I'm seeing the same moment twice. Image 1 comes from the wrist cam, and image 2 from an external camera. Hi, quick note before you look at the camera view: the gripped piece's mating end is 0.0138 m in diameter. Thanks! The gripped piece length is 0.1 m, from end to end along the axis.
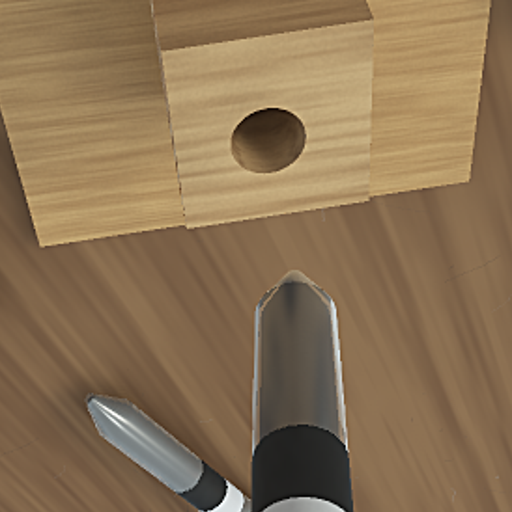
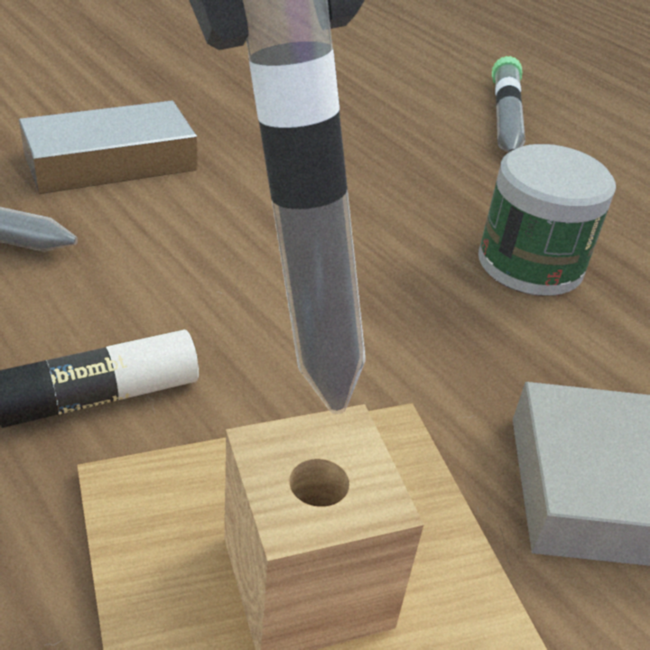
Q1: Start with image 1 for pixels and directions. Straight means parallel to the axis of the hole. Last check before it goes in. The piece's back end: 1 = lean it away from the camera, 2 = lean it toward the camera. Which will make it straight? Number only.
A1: 1
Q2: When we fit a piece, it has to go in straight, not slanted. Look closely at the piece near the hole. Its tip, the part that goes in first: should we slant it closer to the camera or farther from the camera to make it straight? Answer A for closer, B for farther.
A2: A
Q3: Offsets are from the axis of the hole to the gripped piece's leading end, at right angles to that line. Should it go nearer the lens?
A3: Yes
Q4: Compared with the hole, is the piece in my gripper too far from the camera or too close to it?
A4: It's too far from the camera.
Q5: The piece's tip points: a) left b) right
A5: b
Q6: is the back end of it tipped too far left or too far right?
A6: left
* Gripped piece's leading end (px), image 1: [294, 278]
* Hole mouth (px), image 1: [268, 141]
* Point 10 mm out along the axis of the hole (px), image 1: [276, 173]
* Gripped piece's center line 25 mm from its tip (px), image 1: [297, 360]
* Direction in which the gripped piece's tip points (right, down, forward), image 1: [0.03, -0.66, 0.75]
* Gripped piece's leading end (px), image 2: [337, 409]
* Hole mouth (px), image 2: [319, 482]
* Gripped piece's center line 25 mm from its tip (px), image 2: [324, 308]
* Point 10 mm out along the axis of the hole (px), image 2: [322, 455]
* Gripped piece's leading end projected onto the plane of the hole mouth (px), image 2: [324, 502]
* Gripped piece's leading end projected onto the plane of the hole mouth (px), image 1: [266, 168]
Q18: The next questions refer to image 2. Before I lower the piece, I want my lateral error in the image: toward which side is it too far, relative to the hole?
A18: The right.
